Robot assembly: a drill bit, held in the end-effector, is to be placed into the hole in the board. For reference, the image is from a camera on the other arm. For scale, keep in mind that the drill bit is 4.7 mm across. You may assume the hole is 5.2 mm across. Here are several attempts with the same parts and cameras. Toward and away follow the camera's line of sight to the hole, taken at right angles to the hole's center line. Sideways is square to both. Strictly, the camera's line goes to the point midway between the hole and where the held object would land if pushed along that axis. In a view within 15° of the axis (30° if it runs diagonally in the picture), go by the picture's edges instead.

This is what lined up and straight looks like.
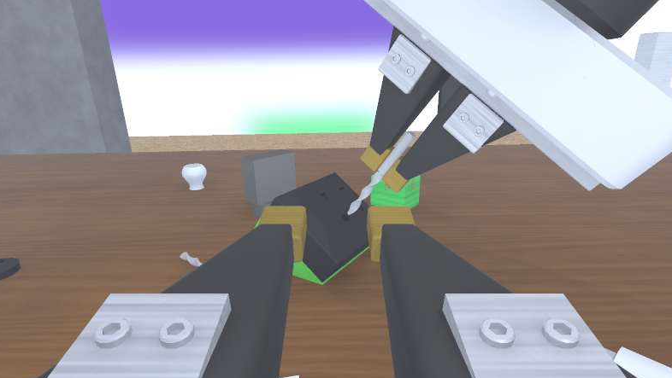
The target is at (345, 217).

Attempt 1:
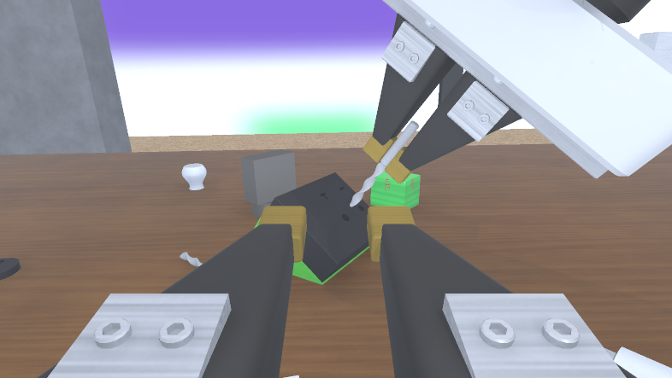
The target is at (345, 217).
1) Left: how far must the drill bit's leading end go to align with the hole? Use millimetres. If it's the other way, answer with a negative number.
-2
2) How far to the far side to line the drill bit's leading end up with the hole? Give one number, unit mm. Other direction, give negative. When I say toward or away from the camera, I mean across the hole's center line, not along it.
-1
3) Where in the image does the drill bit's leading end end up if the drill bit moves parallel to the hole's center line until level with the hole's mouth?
(343, 215)

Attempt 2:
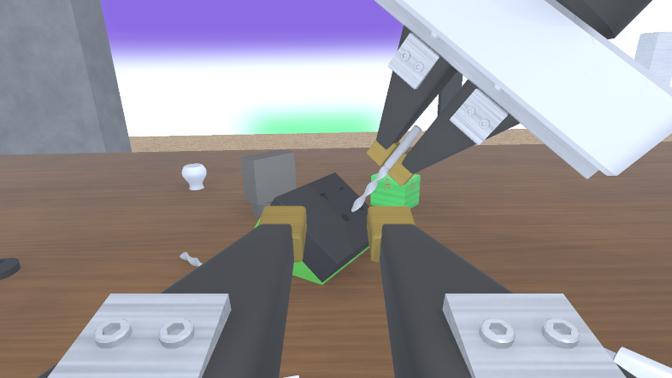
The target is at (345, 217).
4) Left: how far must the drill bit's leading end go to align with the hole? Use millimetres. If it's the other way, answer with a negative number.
1
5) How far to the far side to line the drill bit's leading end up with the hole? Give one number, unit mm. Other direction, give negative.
-3
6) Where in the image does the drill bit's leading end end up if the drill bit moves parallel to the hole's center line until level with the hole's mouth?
(348, 215)

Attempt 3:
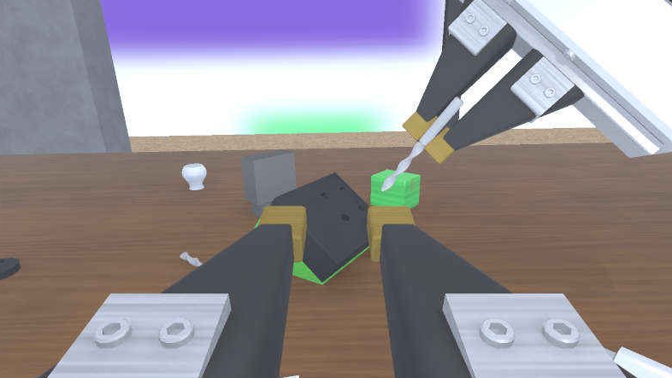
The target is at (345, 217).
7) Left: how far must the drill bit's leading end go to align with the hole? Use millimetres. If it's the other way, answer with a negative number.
6
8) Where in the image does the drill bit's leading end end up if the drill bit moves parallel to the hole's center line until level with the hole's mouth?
(355, 222)
